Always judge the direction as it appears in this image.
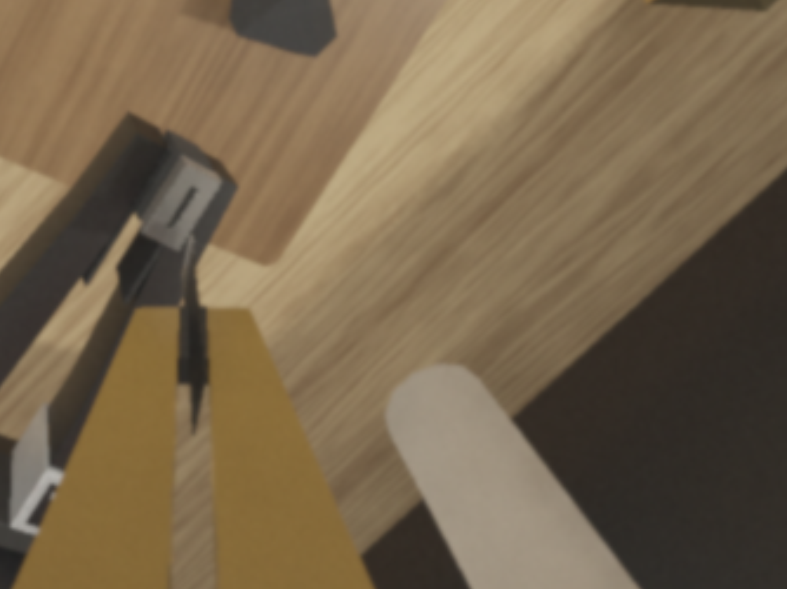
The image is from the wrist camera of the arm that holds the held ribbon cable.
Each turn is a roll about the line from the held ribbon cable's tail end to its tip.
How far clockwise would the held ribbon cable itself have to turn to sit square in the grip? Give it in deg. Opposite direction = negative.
-11.3
